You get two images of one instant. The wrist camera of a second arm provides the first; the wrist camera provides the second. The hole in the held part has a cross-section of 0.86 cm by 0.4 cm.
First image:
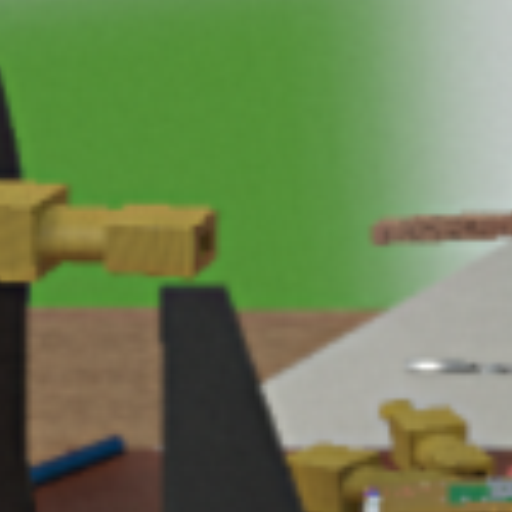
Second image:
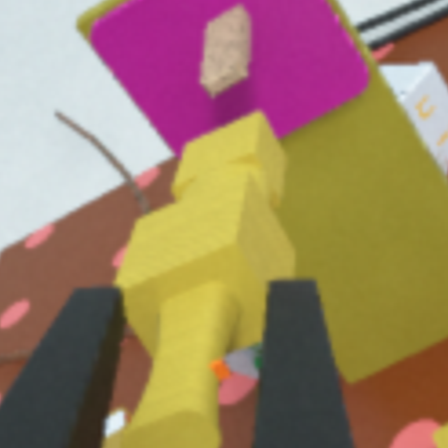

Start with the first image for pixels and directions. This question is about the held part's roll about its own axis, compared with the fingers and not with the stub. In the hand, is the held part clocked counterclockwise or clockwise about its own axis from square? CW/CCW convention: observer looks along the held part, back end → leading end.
Counterclockwise
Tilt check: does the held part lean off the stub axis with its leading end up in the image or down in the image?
Down
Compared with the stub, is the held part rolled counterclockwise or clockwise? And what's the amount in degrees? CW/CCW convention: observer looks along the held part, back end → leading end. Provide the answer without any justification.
Clockwise, 5°
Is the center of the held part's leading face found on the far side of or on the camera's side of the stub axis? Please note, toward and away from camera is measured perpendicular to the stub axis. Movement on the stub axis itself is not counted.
Camera's side
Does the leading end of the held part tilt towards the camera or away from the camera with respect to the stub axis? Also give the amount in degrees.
Away, 1°
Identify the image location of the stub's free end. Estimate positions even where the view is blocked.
(373, 231)
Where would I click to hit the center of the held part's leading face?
(205, 243)
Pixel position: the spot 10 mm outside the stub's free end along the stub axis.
(317, 234)
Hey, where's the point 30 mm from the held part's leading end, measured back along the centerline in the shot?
(48, 232)
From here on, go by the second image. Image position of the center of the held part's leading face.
(236, 152)
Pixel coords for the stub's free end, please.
(224, 81)
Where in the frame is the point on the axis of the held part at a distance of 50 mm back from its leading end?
(200, 311)
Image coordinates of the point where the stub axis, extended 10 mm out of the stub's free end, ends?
(222, 106)
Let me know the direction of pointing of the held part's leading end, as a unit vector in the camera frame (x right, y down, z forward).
[0.00, -0.53, 0.85]
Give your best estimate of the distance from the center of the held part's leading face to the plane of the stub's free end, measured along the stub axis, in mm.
29.6 mm
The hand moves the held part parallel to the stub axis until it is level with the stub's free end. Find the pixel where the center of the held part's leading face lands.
(240, 72)
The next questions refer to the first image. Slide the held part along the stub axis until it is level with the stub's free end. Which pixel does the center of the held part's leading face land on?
(370, 235)
